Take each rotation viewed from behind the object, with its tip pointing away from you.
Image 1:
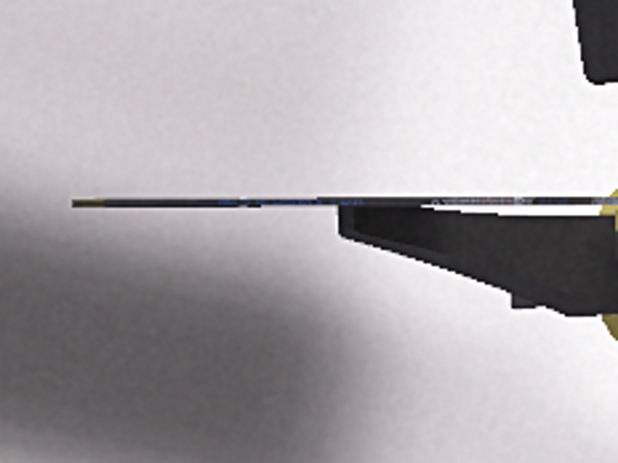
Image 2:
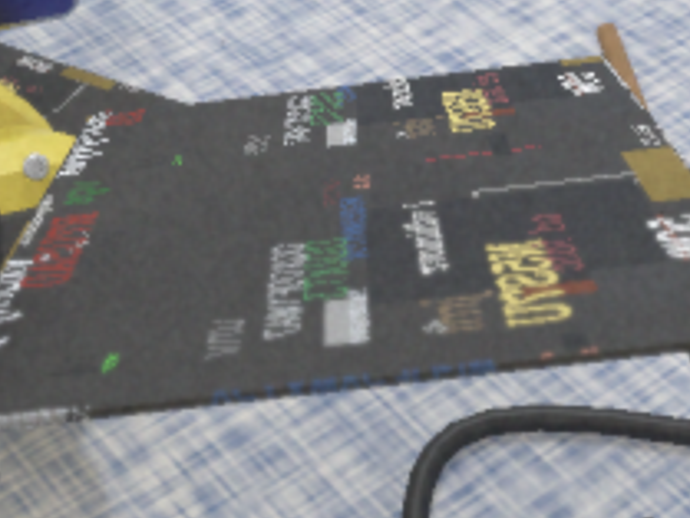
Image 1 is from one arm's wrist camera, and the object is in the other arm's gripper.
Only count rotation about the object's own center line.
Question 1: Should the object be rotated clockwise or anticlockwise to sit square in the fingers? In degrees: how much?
Clockwise, 7°

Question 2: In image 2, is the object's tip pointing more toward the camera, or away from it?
Away

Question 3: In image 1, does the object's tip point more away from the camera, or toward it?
Toward
